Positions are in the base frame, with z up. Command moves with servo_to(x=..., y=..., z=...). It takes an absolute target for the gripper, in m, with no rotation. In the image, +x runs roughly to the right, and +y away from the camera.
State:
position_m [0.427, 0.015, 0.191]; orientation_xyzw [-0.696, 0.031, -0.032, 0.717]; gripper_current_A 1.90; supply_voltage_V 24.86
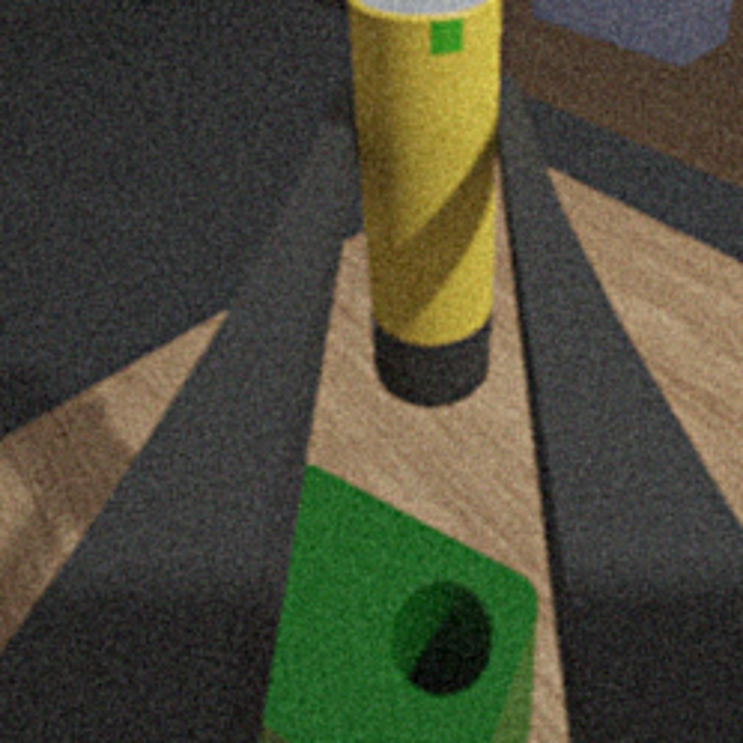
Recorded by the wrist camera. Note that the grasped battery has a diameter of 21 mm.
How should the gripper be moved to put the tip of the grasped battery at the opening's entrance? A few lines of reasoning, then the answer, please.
Now at [0.427, 0.015, 0.191]
Move by [0.000, 0.000, -0.086]
x: 0.427 + 0.000 = 0.427
y: 0.015 + 0.000 = 0.015
z: 0.191 - 0.086 = 0.105
Final answer: servo_to(x=0.427, y=0.015, z=0.105)
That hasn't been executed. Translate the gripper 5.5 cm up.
servo_to(x=0.427, y=0.015, z=0.246)
